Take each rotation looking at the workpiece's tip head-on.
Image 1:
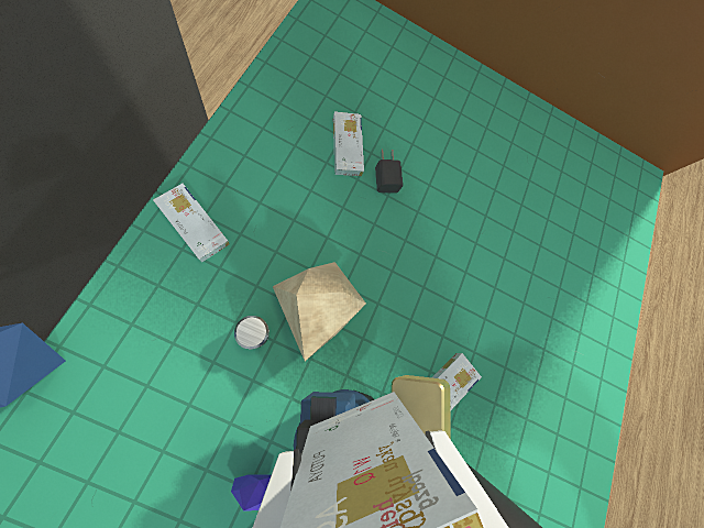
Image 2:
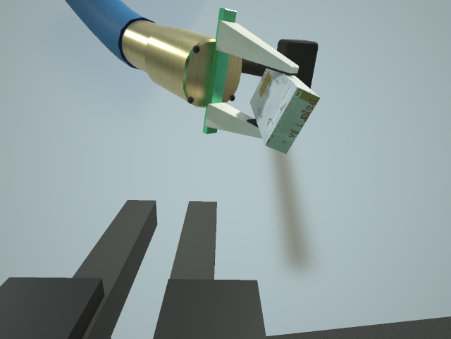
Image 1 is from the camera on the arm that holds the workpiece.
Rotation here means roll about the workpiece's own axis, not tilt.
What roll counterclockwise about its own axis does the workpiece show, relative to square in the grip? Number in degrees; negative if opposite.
-13.9
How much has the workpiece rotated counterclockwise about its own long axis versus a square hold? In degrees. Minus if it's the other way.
-13.9
